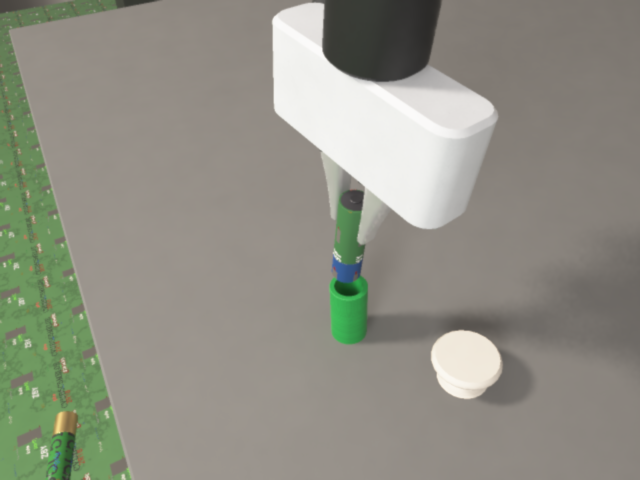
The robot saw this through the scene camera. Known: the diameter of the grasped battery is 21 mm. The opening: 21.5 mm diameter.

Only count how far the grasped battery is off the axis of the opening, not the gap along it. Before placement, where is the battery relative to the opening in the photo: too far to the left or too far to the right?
It's too far to the left.

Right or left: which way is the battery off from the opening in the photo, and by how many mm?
Left, 1.8 mm

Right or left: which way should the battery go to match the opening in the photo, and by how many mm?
Right, 1.8 mm

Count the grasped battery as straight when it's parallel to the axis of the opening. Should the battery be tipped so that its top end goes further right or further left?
left

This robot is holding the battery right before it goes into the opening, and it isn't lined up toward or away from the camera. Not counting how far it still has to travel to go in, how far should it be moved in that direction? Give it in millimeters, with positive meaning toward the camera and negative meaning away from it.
+1.9 mm

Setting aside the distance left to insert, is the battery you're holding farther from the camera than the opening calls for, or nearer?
Farther

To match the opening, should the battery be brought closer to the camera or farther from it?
Closer

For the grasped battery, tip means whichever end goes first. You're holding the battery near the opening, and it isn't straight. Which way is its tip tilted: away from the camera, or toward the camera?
away

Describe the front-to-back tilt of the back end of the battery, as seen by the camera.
Leaning toward the camera
